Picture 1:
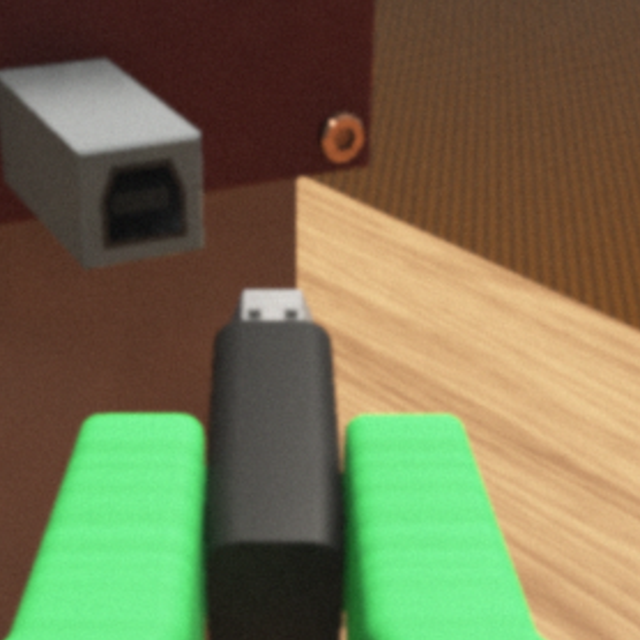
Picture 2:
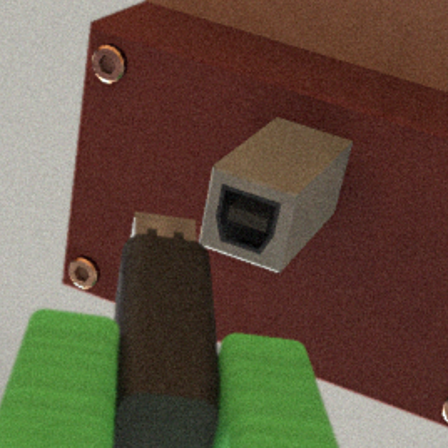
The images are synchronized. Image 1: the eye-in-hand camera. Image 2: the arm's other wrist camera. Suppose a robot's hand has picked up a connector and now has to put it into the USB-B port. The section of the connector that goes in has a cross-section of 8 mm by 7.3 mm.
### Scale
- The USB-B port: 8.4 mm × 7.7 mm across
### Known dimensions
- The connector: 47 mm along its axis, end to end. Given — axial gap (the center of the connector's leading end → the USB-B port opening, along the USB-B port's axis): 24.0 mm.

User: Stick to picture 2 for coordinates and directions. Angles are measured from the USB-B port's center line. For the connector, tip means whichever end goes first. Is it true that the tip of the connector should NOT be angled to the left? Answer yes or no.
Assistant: yes

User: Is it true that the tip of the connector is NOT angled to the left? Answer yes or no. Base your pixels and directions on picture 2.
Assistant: no

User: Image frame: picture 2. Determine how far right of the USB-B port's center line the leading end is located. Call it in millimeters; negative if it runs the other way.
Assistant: -3.1

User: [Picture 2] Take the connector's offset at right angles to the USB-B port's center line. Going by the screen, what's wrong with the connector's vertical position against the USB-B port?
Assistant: It's high

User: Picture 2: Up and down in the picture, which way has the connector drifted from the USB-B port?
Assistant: Up

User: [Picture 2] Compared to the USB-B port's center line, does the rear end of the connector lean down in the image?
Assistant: Yes
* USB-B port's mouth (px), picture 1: (143, 203)
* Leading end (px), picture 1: (272, 322)
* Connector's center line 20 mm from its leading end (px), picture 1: (273, 424)
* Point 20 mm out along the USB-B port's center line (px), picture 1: (218, 272)
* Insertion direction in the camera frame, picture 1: [-0.47, -0.52, 0.72]
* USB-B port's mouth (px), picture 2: (245, 220)
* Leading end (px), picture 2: (161, 240)
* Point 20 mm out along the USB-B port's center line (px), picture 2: (194, 268)
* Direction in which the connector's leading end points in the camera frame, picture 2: [-0.05, -0.58, 0.81]
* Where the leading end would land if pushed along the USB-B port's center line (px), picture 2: (227, 186)
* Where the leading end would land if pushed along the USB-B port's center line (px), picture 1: (179, 235)
